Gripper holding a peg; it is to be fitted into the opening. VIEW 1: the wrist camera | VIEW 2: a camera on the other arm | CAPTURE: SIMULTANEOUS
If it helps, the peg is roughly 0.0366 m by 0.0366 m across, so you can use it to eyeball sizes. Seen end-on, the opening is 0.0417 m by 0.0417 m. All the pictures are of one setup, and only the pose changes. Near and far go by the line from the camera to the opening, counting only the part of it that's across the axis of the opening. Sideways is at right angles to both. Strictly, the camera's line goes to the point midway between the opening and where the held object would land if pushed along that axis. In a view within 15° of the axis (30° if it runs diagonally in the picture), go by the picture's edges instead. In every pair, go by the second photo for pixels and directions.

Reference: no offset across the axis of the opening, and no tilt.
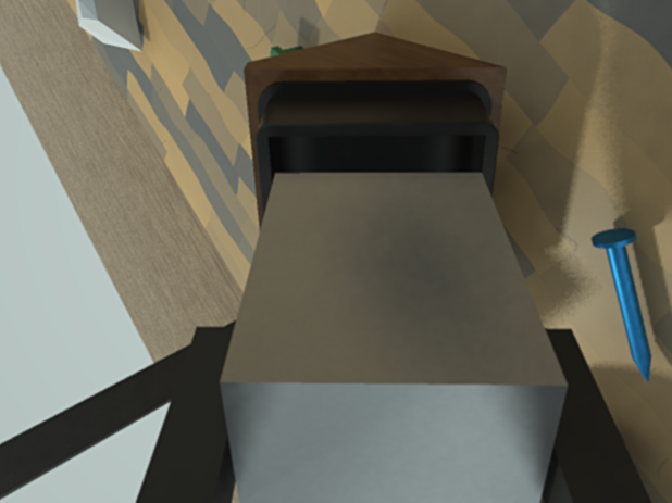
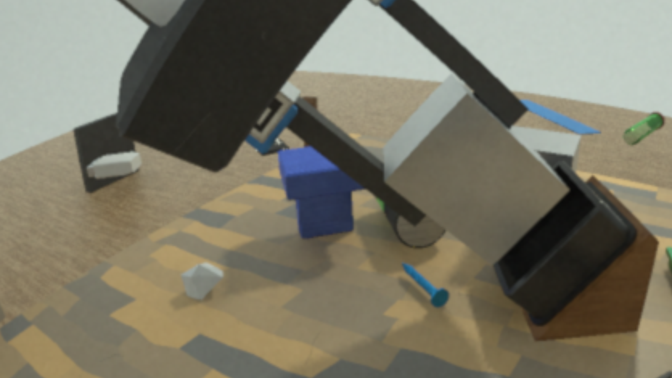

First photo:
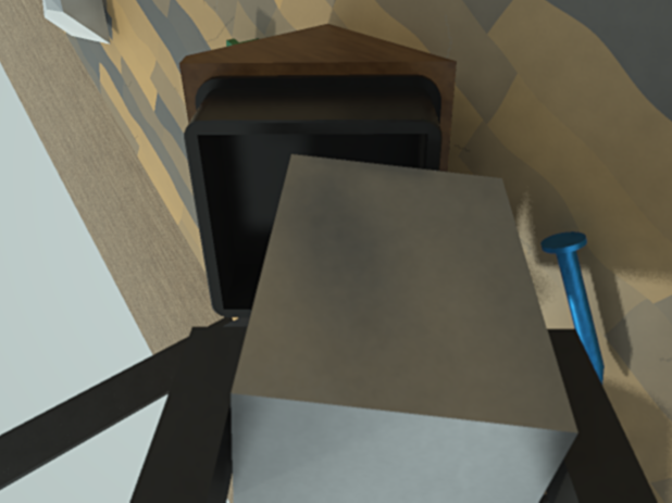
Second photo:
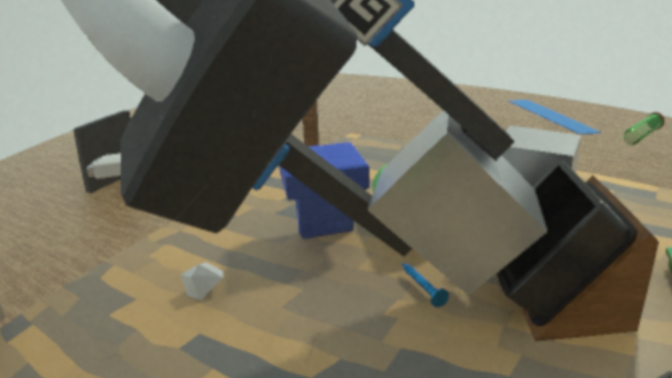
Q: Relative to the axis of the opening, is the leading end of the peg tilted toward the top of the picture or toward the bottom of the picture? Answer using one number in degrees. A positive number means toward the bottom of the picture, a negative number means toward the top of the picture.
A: +3
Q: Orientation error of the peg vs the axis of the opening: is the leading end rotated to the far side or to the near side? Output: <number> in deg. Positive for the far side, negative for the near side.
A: -4
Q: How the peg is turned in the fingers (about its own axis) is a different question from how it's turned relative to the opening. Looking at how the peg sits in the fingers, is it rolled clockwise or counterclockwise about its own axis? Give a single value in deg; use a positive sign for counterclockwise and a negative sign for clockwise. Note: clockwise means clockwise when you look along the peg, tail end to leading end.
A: -6

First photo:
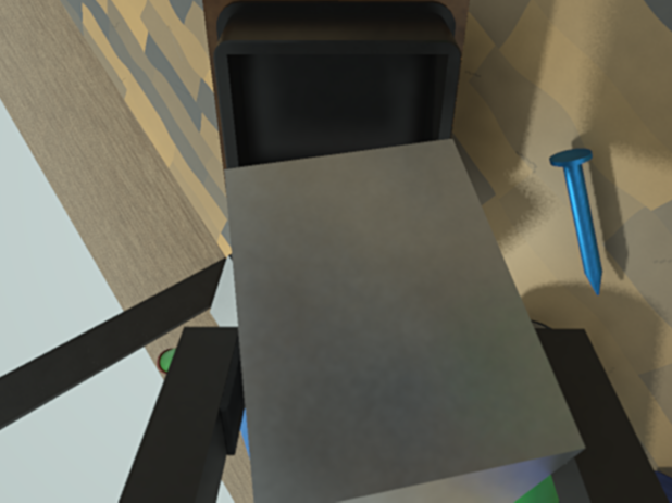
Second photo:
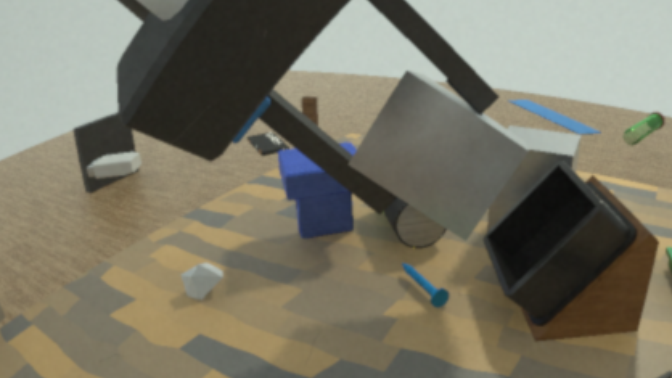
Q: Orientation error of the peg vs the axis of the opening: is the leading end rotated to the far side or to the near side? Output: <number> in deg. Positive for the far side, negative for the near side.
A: -19
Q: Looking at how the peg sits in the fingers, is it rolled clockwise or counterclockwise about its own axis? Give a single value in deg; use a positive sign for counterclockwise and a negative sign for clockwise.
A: -2

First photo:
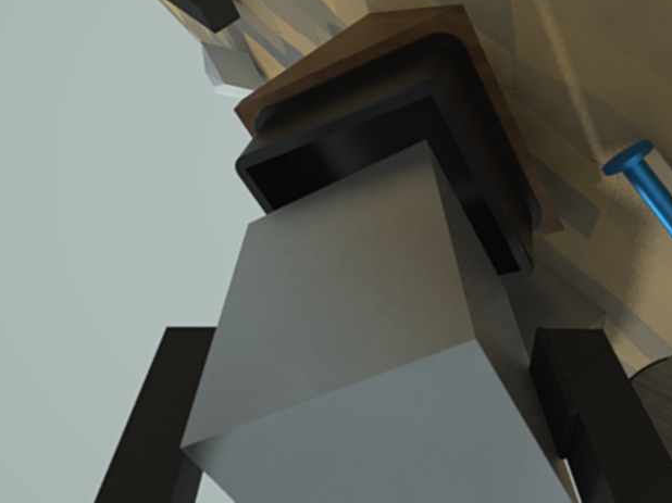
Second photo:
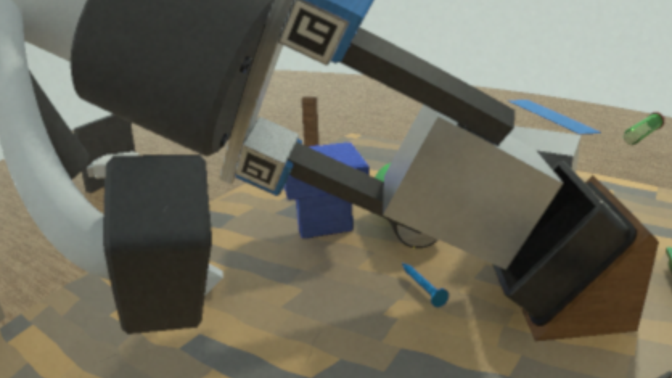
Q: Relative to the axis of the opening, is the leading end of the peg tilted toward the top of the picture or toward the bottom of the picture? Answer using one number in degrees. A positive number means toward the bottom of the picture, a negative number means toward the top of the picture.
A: -13
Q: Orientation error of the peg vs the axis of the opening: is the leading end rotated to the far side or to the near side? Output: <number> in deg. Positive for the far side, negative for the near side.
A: -3
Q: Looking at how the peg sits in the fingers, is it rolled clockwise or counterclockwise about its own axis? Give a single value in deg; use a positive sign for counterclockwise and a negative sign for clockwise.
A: +28

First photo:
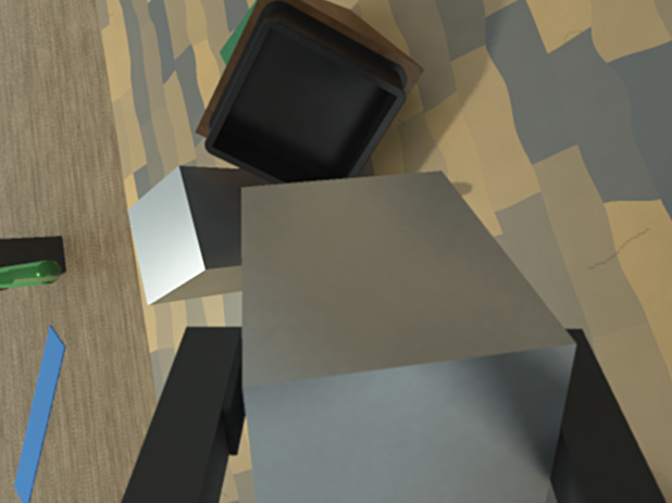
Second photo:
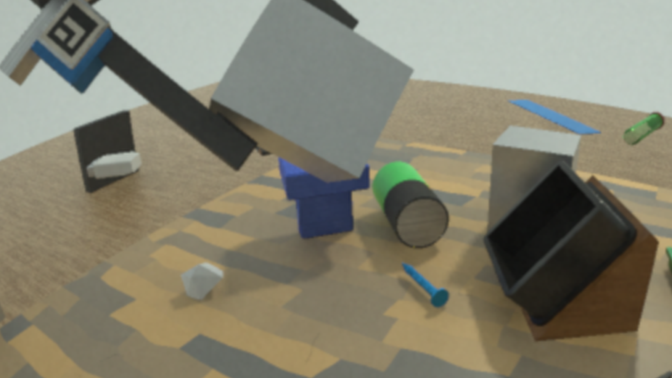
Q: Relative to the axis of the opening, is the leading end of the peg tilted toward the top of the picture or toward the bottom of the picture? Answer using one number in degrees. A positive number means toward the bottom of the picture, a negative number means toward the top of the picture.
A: -8
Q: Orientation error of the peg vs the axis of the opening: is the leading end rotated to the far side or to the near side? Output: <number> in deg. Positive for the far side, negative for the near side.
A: +5
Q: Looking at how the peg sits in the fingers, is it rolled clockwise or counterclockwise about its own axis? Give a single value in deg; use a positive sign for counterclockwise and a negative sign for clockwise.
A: 0
